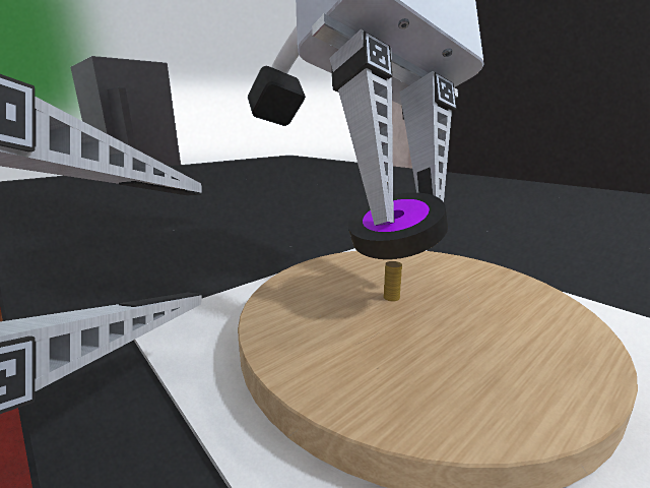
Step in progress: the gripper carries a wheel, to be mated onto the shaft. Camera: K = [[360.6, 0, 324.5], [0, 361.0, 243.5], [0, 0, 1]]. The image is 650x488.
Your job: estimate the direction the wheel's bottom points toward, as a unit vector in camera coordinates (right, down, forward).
[0.28, 0.84, 0.48]
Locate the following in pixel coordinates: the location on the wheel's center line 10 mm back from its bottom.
[395, 215]
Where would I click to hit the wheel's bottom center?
[398, 233]
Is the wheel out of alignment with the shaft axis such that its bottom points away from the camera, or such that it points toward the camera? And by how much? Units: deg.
13° away
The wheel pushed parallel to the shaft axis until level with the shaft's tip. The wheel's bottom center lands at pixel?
[396, 265]
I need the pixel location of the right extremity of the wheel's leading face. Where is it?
[448, 226]
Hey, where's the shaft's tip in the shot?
[393, 264]
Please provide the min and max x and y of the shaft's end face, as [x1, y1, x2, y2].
[385, 261, 402, 267]
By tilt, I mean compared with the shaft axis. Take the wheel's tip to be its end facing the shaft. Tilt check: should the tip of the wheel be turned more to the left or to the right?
left
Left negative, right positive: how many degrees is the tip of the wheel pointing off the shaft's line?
13°
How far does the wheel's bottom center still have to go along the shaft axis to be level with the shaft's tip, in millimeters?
17.3 mm
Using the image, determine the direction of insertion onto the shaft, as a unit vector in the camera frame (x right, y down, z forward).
[0.01, 0.94, 0.33]
